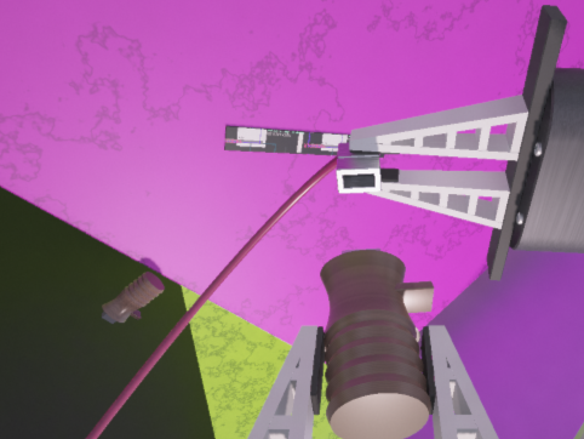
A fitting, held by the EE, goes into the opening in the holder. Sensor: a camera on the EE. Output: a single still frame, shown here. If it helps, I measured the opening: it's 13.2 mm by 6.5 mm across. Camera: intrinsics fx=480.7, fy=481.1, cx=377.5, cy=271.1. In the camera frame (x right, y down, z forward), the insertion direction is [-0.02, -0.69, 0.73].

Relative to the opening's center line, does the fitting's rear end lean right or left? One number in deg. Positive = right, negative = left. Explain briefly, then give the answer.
Tip at [361, 256]
50 mm back along its center line: [375, 383]
If it were straight, that would be at [360, 386]
The difference has a component of 15.3 px right
At about 3.92 px/mm, that's 15.3 / 3.92 = 3.9 mm
Its rear end leans asin(3.9 / 50) = 4° that way, so its tip points left
Answer: 4
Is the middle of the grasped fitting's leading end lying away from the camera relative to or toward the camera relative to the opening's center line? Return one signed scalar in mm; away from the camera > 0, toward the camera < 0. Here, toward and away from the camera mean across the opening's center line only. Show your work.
Tip at [361, 256], opening at [358, 181]
Gap along the axis ≈ 54.0 mm
Pushed straight in, it lands at [361, 168]
Its miss has a component of 12.4 px toward the camera
Scale that way ≈ 2.07 px/mm
Offset = 12.4 / 2.07 = 6.0 mm
Answer: -6.0
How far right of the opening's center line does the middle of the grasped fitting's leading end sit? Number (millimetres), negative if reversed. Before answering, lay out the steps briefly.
Tip at [361, 256], opening at [358, 181]
Gap along the axis ≈ 54.0 mm
Pushed straight in, it lands at [361, 168]
Its miss has a component of 2.9 px right
Scale that way ≈ 2.4 px/mm
Offset = 2.9 / 2.4 = 1.2 mm
Answer: 1.2
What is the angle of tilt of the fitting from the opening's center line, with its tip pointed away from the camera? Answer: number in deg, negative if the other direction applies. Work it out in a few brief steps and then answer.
Tip at [361, 256]
50 mm back along its center line: [375, 383]
If it were straight, that would be at [360, 386]
The difference has a component of 1.8 px toward the camera
At about 2.21 px/mm, that's 1.8 / 2.21 = 0.8 mm
Its rear end leans asin(0.8 / 50) = 1° that way, so its tip points away from the camera
Answer: 1
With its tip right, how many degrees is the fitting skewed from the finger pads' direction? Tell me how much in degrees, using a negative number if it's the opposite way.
-5
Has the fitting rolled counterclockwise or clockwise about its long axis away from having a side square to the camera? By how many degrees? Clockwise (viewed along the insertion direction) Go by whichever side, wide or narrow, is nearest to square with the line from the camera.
4° clockwise
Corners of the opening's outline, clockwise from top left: [342, 175], [374, 173], [374, 187], [343, 188]
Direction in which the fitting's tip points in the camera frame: [-0.10, -0.68, 0.73]
